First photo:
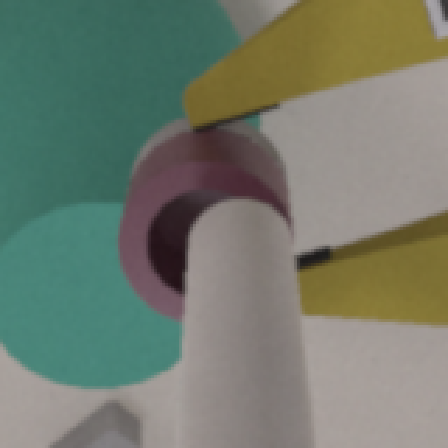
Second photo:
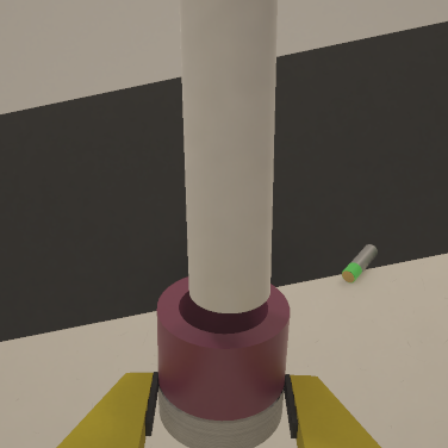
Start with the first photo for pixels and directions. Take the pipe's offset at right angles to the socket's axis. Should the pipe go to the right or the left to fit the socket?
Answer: It should go to the left.

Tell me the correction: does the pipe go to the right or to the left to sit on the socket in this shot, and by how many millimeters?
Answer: To the left, 6.1 millimeters

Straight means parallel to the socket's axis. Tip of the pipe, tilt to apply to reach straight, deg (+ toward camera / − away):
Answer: -2°

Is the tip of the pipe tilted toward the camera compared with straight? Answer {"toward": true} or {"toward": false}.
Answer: {"toward": true}

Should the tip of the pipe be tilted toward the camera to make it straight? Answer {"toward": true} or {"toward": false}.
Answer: {"toward": false}

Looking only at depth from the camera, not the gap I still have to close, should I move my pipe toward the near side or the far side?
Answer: Toward the far side.

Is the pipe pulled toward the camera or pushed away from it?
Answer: pulled
